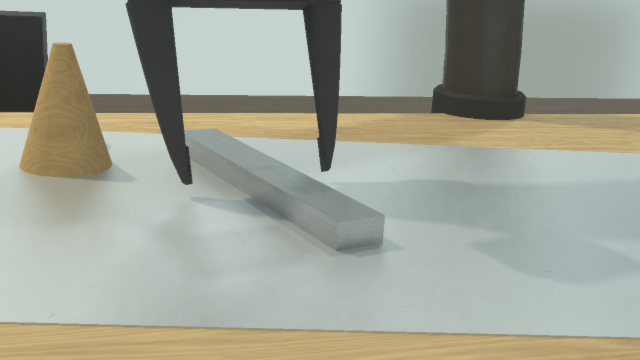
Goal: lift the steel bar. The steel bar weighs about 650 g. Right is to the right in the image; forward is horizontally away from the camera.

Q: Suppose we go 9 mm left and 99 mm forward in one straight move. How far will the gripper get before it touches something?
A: About 71 mm
